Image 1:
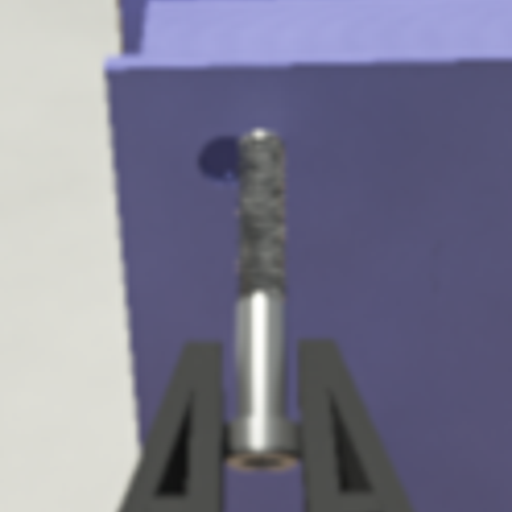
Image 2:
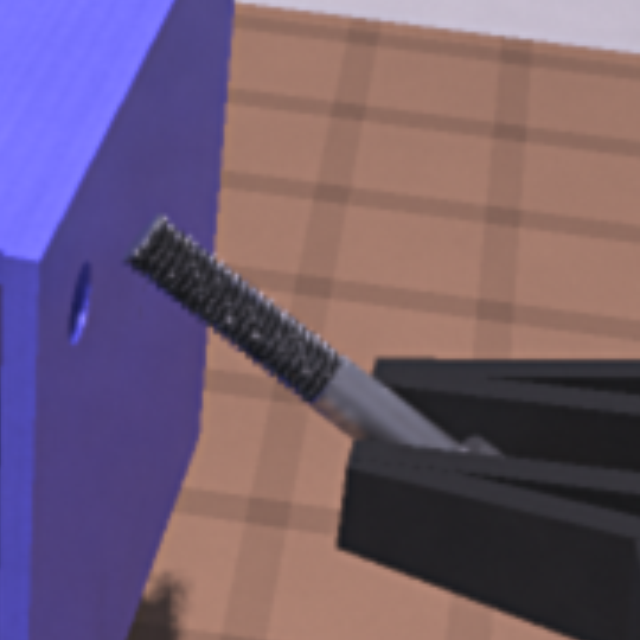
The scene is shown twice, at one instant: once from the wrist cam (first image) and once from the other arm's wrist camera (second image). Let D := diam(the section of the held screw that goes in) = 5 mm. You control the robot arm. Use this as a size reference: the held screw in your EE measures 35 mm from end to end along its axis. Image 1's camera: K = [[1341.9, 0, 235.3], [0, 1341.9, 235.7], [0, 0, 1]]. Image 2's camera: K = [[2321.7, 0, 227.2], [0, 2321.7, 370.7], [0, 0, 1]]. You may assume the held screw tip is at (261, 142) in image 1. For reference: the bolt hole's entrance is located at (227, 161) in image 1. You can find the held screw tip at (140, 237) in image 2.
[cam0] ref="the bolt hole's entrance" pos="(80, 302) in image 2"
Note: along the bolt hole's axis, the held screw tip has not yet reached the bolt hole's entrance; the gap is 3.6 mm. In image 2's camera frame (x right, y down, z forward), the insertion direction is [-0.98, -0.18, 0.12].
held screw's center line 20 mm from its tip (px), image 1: (261, 319)
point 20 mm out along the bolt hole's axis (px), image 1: (226, 265)
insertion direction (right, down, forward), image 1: [0.00, -0.55, 0.83]
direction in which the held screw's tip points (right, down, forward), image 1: [0.01, -0.91, 0.40]
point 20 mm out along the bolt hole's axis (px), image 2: (336, 348)
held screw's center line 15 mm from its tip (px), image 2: (291, 354)
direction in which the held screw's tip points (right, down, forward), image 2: [-0.78, -0.59, -0.19]
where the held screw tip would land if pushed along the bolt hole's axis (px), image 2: (94, 229)
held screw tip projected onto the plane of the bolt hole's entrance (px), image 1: (261, 125)
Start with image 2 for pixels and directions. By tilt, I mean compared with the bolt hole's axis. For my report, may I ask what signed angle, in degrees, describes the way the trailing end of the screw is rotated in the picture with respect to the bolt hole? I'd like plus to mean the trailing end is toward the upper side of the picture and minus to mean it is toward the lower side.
-27°
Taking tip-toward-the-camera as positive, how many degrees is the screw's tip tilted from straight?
19 degrees
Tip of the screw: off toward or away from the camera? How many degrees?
Toward, 19°
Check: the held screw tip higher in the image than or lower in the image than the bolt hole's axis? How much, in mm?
6 mm higher
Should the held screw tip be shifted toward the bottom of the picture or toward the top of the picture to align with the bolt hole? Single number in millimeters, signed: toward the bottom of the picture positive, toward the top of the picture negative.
6
